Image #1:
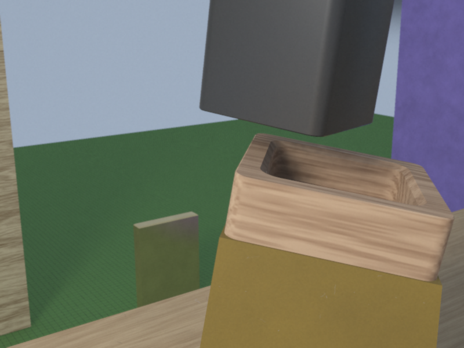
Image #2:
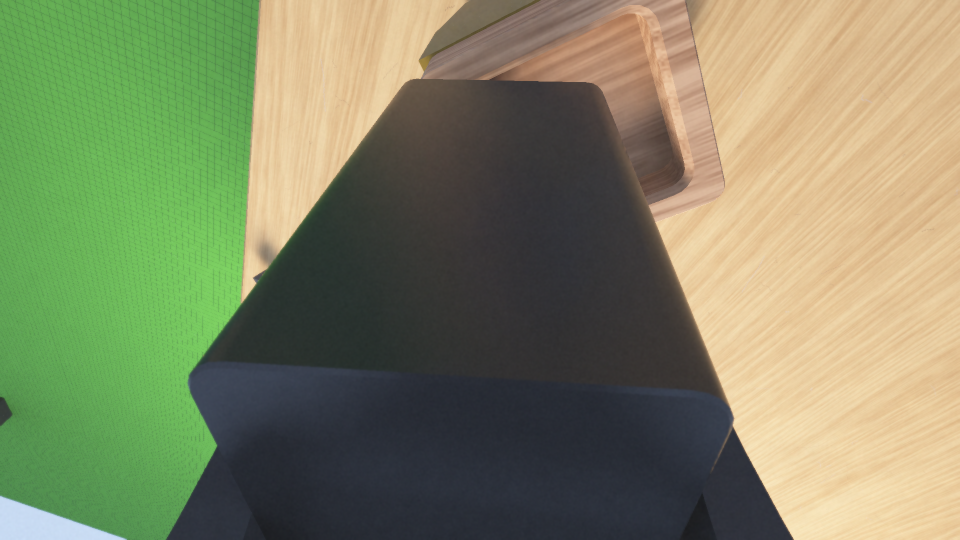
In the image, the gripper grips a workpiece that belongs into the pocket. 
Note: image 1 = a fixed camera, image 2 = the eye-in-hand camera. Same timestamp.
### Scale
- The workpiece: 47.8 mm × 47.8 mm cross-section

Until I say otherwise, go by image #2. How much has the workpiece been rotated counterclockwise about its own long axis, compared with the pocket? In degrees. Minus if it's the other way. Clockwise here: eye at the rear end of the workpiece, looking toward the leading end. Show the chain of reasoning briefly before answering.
Across its leading end, its midline runs from [406, 173] to [593, 179]
Matched to the pocket, that would run from [418, 208] to [589, 140]
So it's rolled about 25° clockwise
Final answer: -25
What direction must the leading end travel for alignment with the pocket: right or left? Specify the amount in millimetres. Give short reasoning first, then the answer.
Leading end at [498, 176], pocket at [579, 141]
Gap along the axis ≈ 13.8 mm
Pushed straight in, it lands at [498, 156]
Its miss has a component of 82.2 px left
Scale that way ≈ 3.67 px/mm
Offset = 82.2 / 3.67 = 22.4 mm
Final answer: Right, 22.4 mm
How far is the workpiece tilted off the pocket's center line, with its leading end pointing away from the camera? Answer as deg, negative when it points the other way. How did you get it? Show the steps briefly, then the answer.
If it were straight, the workpiece would be seen about 24° from end-on
It's seen about 25° from end-on
Its rear end leans 25 - 24 = 1° away from the camera, so its leading end points toward the camera
Final answer: -1
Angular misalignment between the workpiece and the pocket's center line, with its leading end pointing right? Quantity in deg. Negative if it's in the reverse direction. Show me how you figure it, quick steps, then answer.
Leading end at [498, 176]
50 mm back along its center line: [484, 299]
If it were straight, that would be at [499, 295]
The difference has a component of 16.1 px left
At about 5.69 px/mm, that's 16.1 / 5.69 = 2.8 mm
Its rear end leans asin(2.8 / 50) = 3° that way, so its leading end points right
Final answer: 3
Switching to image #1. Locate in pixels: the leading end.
[288, 115]
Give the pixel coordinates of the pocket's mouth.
[340, 169]
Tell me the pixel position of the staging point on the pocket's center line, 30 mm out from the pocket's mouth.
[360, 84]
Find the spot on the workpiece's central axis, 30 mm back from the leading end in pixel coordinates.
[300, 29]
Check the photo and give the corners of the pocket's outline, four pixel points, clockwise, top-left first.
[276, 140], [402, 165], [422, 205], [264, 172]
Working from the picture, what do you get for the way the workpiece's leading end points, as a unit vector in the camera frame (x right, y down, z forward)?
[-0.11, 0.95, 0.27]
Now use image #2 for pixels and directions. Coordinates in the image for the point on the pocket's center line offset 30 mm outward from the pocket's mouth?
[597, 188]
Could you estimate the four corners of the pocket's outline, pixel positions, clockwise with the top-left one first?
[457, 96], [645, 5], [690, 182], [529, 243]
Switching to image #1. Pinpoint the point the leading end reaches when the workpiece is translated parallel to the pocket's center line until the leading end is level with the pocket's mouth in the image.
[280, 153]
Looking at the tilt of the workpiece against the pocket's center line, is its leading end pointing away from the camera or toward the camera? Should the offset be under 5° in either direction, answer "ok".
ok
